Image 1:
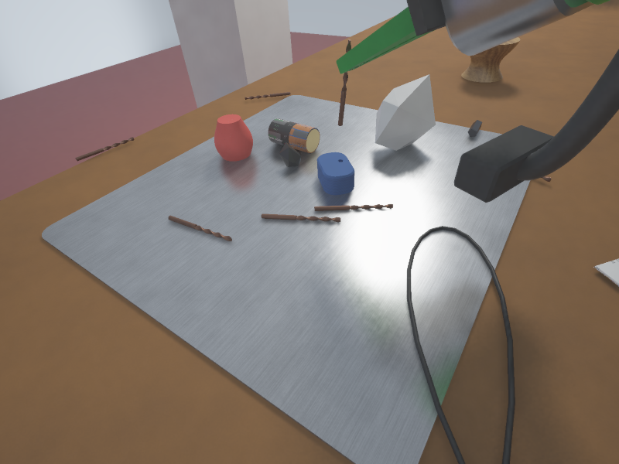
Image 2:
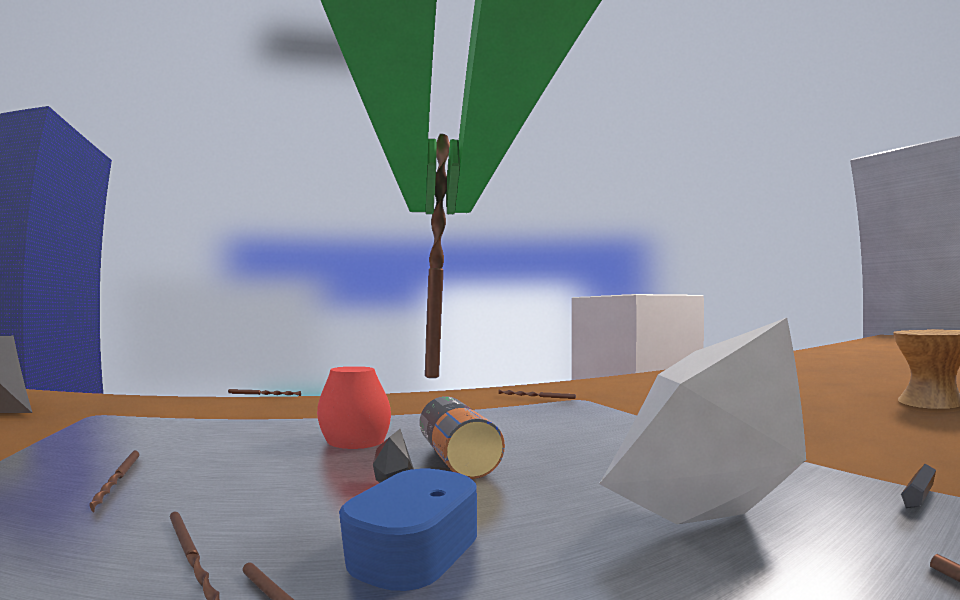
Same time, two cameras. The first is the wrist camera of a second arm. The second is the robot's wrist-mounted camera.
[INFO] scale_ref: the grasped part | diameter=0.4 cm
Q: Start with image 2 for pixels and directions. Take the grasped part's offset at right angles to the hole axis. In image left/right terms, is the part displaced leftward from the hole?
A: Yes

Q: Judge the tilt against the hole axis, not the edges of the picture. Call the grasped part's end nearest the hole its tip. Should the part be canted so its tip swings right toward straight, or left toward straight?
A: Right

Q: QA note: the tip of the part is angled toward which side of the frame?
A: Left

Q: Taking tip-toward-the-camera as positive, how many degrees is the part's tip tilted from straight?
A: -6 degrees
